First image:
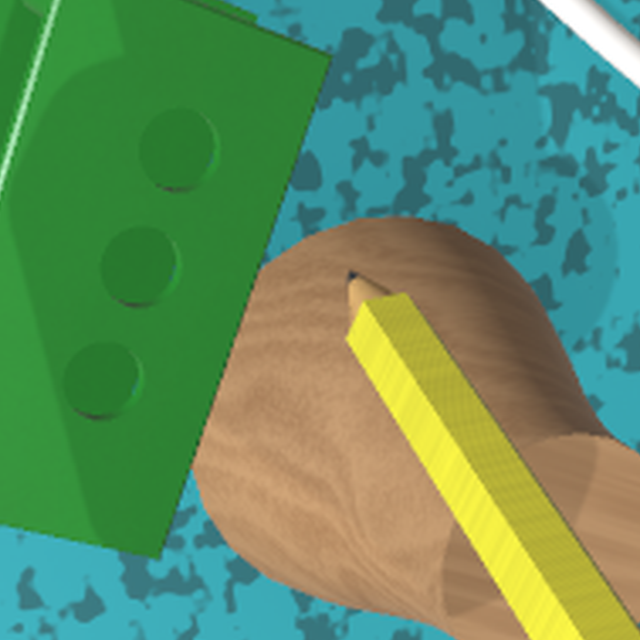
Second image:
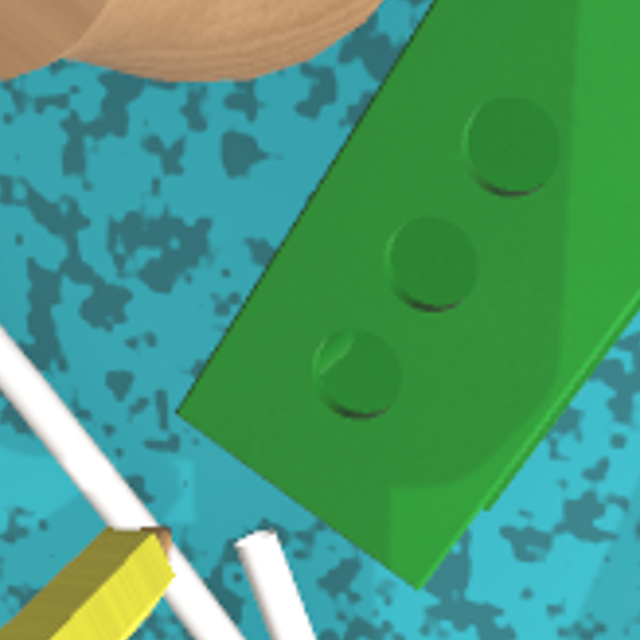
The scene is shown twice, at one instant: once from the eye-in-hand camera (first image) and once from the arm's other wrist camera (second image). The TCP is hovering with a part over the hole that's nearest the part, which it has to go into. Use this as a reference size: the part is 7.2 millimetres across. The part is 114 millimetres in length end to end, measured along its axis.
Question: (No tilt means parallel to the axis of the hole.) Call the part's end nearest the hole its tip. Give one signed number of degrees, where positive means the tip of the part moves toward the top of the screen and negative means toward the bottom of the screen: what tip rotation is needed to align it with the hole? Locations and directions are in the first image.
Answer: -7
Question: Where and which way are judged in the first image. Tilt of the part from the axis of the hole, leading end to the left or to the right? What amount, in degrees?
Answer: right, 8°
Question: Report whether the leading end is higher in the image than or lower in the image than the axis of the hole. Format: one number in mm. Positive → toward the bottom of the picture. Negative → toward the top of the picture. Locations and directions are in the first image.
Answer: +0.9
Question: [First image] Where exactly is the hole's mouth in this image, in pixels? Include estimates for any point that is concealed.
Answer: (180, 150)
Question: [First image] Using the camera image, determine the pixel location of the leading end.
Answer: (351, 274)
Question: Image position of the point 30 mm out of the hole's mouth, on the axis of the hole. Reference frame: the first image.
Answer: (291, 228)
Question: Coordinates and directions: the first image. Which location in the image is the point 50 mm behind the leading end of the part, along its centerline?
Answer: (542, 567)
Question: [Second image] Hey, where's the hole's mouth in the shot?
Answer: (356, 374)
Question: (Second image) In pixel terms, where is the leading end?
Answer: (166, 529)
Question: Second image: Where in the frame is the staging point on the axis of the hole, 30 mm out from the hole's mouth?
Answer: (232, 487)
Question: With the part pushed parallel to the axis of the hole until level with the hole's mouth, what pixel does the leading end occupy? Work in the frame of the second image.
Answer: (351, 364)
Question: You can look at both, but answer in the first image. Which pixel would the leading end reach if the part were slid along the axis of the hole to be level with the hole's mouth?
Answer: (187, 158)
